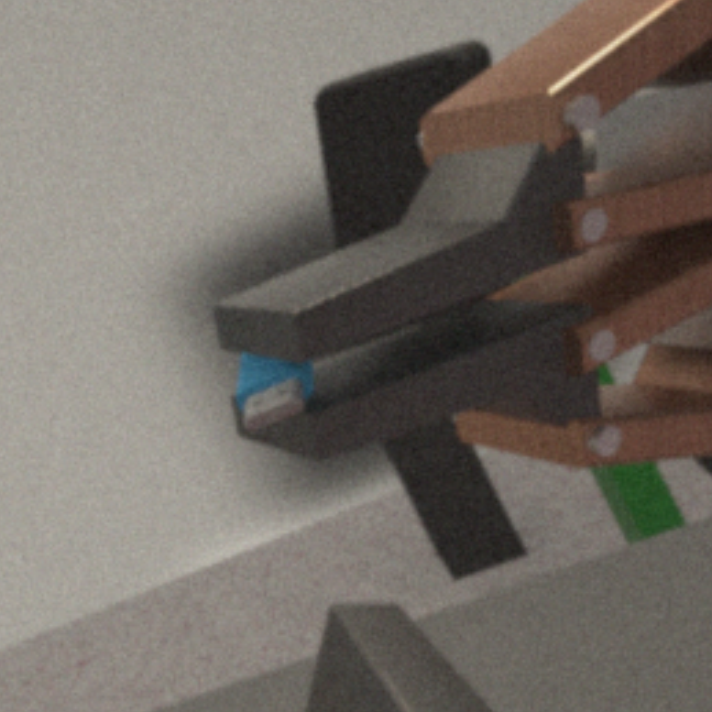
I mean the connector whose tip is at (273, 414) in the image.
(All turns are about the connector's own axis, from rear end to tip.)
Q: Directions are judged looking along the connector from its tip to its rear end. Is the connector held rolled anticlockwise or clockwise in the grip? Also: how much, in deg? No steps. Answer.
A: Anticlockwise, 17°
